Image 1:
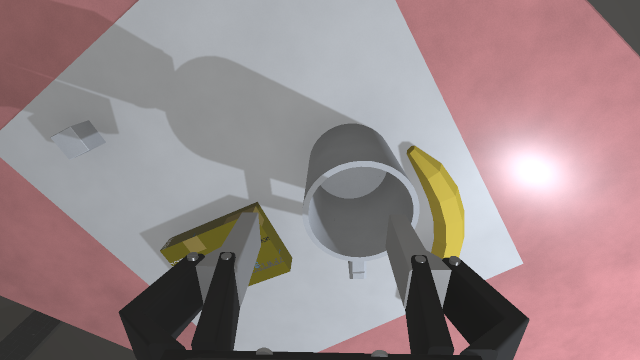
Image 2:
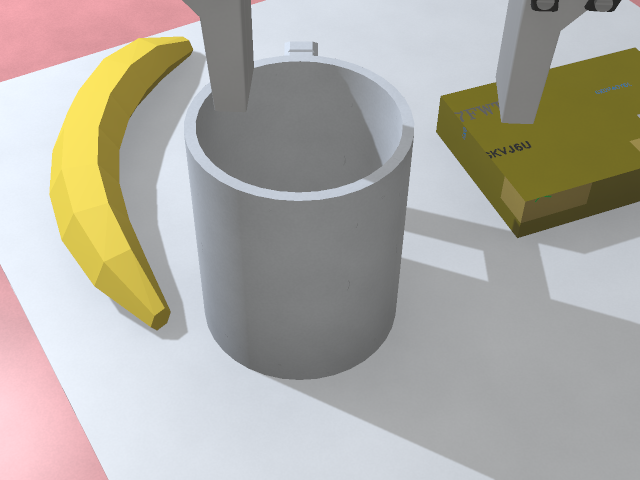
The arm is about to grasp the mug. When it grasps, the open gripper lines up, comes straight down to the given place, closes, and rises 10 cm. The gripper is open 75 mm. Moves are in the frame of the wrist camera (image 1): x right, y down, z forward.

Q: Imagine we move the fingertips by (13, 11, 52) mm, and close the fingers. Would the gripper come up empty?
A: No.
